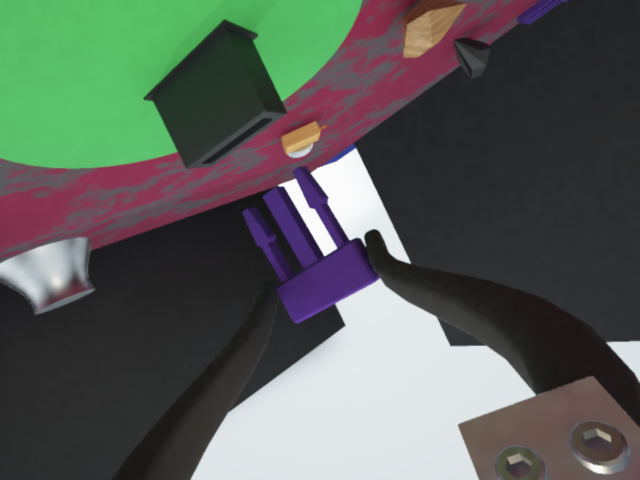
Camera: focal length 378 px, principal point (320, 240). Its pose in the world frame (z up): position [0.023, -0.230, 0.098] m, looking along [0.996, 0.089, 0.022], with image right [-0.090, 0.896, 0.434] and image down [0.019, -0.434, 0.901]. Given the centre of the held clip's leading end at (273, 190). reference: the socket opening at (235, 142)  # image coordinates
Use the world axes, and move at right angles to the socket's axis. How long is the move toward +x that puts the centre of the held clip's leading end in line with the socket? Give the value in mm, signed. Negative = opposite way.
10.2

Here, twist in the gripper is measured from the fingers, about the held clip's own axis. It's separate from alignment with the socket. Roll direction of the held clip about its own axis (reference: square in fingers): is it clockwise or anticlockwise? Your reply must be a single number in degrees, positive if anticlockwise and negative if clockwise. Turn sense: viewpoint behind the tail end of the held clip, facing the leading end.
19

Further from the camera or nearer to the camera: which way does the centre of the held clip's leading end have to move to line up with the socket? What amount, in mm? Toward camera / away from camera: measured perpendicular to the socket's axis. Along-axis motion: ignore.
10.1 mm further

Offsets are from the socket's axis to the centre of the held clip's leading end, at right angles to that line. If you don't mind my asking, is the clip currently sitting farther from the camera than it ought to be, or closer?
closer

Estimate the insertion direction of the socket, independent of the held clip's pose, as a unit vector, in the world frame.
[0.00, 0.00, -1.00]

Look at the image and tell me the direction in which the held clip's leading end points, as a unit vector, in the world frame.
[0.12, -0.07, -0.99]

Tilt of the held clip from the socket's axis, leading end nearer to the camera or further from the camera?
Further

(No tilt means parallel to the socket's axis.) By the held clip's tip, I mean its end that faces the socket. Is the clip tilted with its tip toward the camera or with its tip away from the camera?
It's tilted 7° with its tip away from the camera.

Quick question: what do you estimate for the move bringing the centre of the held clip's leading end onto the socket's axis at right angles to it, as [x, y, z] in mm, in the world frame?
[10.2, -4.4, 0.0]

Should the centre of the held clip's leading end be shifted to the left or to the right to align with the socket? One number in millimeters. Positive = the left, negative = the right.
4.6

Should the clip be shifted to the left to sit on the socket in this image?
Yes

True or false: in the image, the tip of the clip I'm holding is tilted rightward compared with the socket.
False

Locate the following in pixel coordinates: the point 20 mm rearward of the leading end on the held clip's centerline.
(300, 238)

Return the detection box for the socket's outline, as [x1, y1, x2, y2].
[200, 117, 274, 164]

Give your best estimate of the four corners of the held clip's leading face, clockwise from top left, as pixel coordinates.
(241, 213), (298, 166), (306, 166), (251, 211)

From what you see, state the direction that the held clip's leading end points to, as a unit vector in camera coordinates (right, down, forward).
[-0.50, -0.86, 0.09]

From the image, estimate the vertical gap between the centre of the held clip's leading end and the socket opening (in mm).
24.2

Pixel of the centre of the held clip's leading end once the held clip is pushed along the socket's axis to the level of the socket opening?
(243, 129)

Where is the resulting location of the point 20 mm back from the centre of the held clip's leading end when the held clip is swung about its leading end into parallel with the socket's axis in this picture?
(297, 240)
